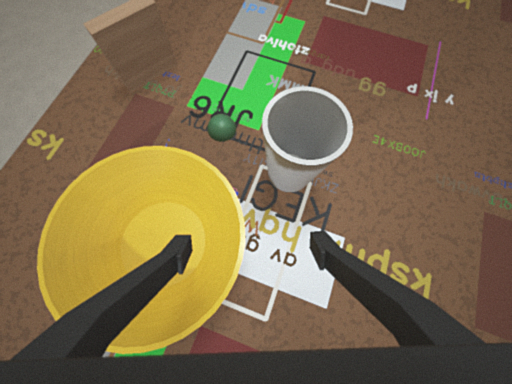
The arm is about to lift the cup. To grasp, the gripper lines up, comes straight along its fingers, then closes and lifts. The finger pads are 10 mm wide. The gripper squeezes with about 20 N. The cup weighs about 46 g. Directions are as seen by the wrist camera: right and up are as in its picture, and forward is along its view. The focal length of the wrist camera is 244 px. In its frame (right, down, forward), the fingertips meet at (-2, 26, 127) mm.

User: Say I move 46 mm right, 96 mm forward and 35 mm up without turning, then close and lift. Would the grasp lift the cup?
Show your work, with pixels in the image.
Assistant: Open fingertips: (270, 182) and (337, 181)
Their height above the table: 20 mm
Way in: clear.
The fingers overlap it by 20 mm from their tips.
They only catch its edge, so the first finger pushes it aside.
Answer: No.
